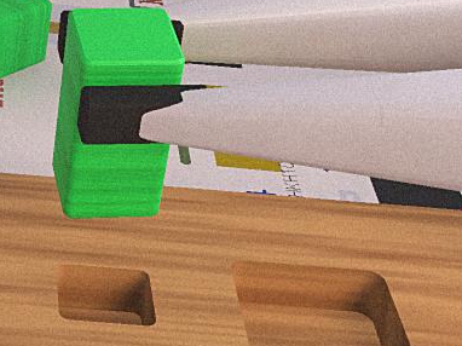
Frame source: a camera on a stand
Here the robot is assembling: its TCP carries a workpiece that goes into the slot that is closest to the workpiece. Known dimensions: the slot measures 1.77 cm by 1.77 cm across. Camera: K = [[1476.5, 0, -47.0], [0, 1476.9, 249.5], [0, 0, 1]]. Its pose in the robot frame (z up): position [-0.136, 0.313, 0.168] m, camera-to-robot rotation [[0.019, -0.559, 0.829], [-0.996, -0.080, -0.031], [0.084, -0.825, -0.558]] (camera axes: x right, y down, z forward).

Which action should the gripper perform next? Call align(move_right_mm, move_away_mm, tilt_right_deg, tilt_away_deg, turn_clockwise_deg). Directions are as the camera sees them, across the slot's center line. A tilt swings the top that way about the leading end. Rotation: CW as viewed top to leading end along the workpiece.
align(3.3, -3.9, 1, 7, 7)
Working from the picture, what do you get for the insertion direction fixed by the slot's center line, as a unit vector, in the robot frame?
[0.00, 0.00, -1.00]
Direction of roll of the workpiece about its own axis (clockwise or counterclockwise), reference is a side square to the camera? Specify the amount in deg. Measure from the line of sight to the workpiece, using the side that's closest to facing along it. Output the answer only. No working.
14.4 degrees counterclockwise
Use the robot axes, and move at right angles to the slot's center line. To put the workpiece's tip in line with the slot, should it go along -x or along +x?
-x
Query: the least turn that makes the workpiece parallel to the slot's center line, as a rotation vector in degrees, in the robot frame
[2, 6, 0]
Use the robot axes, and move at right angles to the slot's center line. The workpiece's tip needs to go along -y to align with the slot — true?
yes
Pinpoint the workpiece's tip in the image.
(104, 189)
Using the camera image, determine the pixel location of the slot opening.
(105, 294)
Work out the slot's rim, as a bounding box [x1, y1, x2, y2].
[55, 263, 157, 326]
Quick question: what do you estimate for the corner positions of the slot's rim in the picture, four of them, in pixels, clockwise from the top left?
(55, 263), (148, 270), (157, 326), (59, 319)
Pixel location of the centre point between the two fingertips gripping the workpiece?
(71, 75)
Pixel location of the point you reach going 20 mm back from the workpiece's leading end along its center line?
(117, 97)
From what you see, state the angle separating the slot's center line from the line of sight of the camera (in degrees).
55.2
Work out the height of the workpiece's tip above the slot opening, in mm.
19.7
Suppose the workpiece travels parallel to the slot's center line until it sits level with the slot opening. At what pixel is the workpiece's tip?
(89, 279)
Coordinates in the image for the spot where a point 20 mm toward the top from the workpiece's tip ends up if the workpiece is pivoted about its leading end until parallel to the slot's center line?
(120, 90)
